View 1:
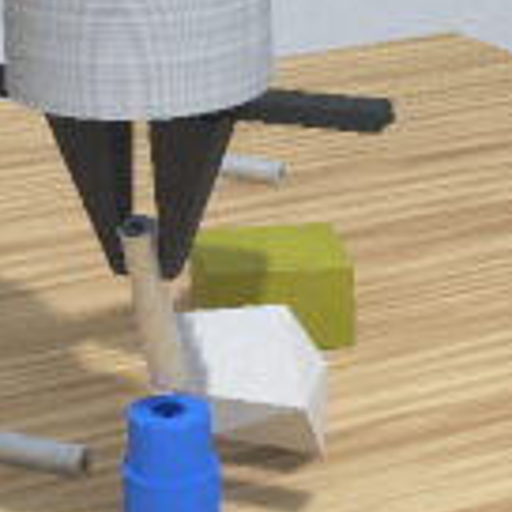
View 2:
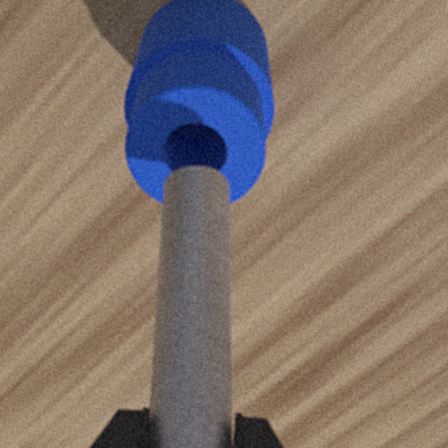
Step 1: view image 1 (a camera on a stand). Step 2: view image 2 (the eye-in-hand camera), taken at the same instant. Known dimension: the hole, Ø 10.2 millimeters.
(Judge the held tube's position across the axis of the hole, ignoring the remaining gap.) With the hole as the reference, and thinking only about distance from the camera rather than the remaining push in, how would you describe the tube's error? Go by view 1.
Closer to the camera than the target

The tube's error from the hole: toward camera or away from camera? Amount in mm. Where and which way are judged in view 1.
Toward camera, 1 mm.

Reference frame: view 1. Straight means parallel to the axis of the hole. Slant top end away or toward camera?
away

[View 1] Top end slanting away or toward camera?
toward

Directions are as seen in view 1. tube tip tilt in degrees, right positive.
7

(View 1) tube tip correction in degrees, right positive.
-7
